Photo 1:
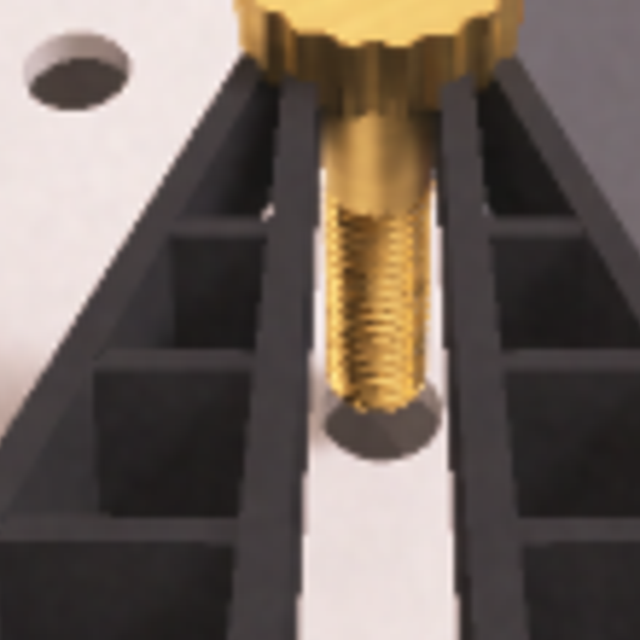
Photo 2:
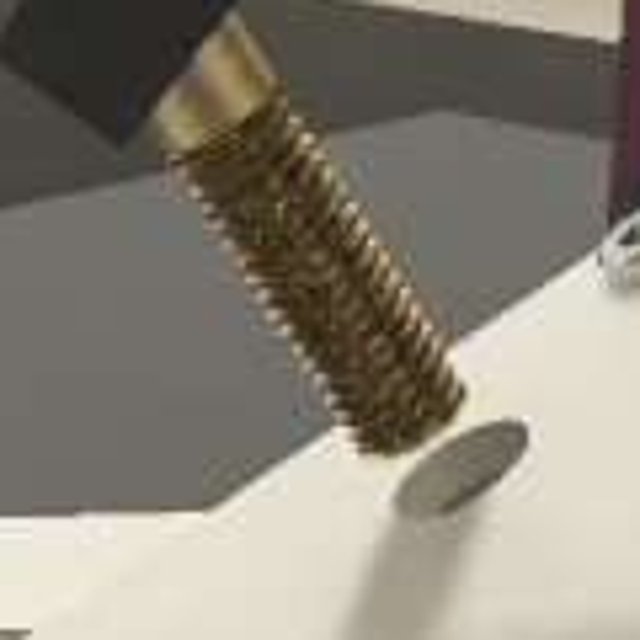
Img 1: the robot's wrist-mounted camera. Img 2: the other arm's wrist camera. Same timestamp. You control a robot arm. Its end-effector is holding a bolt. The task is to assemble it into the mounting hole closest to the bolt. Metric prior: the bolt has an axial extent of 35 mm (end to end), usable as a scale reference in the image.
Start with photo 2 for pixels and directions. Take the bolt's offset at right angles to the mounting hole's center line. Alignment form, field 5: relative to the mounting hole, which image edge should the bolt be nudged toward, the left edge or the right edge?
Right edge
